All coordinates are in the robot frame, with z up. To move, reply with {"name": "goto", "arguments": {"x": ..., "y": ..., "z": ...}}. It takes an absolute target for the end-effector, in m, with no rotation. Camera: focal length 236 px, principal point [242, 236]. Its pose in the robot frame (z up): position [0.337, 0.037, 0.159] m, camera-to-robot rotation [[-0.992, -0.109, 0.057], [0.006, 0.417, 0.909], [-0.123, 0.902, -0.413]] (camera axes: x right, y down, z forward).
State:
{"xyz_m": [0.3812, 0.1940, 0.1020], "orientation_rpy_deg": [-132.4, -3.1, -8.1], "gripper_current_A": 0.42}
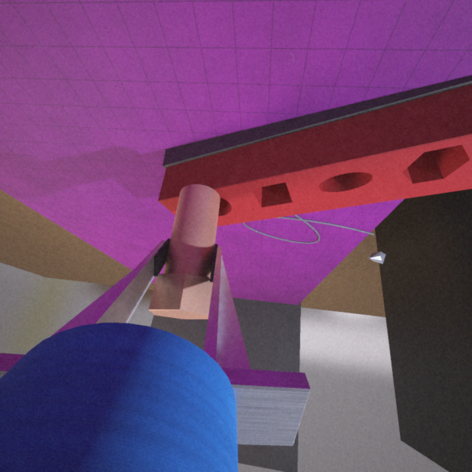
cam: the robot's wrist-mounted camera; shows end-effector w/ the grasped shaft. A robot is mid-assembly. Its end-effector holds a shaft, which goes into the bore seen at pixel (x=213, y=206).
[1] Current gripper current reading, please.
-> 0.42 A

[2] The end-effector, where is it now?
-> [0.3812, 0.1940, 0.1020]

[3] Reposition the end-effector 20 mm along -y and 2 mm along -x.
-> {"name": "goto", "arguments": {"x": 0.3792, "y": 0.1740, "z": 0.1020}}
